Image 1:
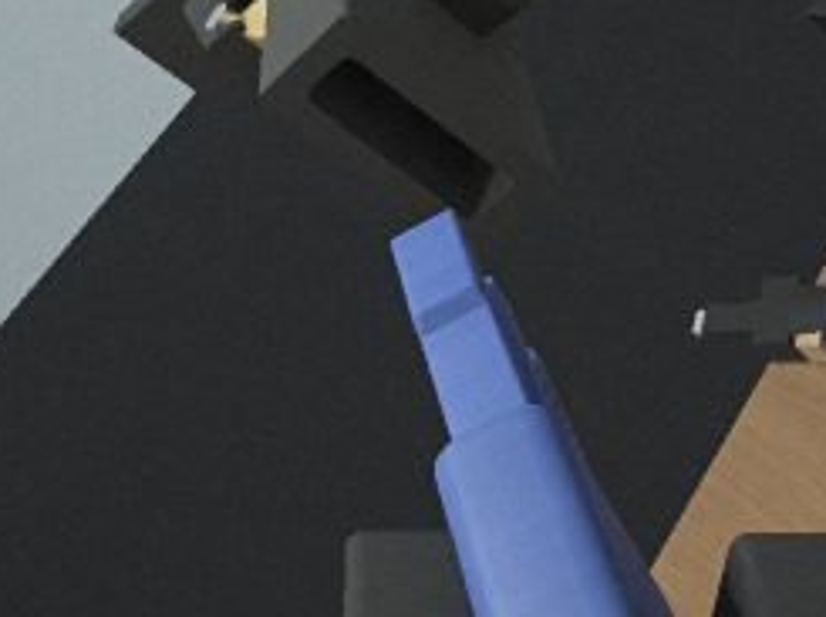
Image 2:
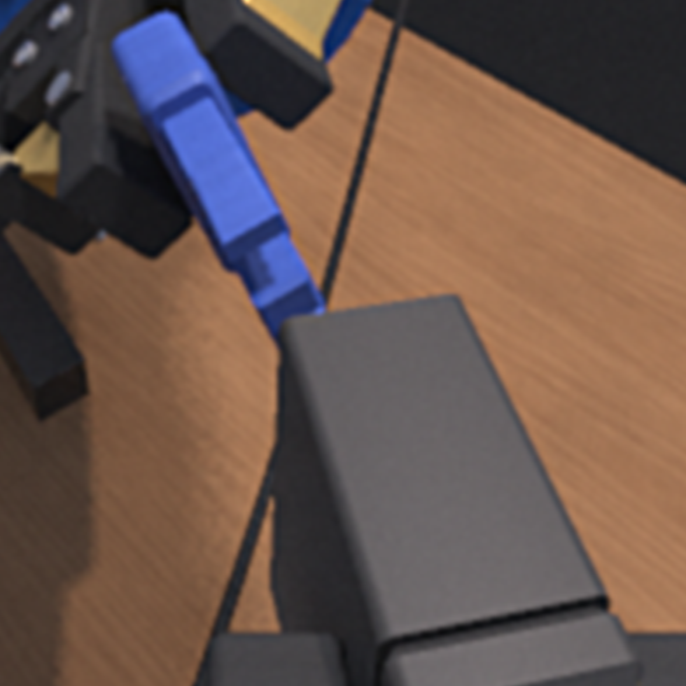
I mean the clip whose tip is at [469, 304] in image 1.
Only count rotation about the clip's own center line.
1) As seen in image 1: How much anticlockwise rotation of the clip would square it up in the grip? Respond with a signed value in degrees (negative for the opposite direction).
-26
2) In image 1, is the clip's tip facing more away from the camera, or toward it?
Away
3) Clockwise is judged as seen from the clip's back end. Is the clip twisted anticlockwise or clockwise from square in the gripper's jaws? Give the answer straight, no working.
Anticlockwise
